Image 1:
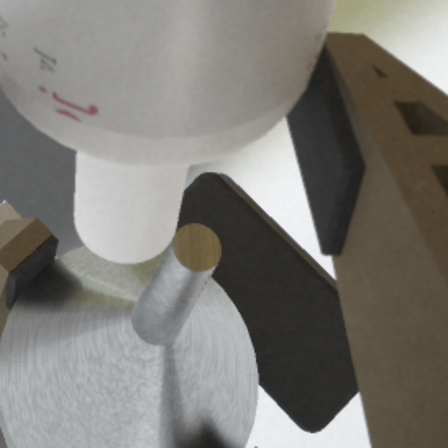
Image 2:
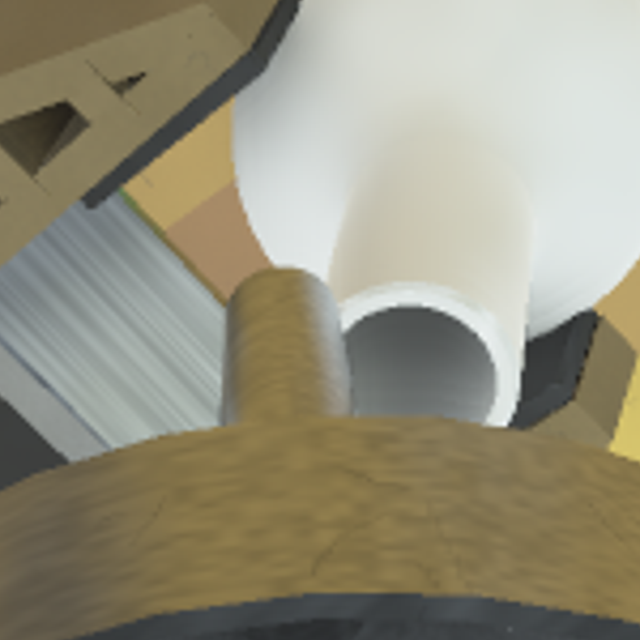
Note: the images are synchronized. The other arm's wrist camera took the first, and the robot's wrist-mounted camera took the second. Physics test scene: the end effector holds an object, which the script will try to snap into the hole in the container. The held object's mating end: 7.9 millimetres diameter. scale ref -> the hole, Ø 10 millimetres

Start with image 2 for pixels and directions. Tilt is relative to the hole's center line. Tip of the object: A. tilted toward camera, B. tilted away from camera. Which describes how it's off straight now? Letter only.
B
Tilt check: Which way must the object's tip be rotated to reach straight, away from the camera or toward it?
The tip must be rotated 3° toward the camera.
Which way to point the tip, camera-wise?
Toward the camera.
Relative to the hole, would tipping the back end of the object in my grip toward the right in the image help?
No
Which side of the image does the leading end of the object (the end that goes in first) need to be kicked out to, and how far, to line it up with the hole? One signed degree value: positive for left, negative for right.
-8°
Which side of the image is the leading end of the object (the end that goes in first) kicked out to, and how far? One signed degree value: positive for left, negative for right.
8°
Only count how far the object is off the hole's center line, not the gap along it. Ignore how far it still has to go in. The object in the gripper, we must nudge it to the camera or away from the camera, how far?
Away from the camera, 5 mm.
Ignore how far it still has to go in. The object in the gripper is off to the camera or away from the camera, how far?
To the camera, 5 mm.
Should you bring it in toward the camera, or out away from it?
Out away from it
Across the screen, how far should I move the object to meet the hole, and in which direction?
8 mm to the right
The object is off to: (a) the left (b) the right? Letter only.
a
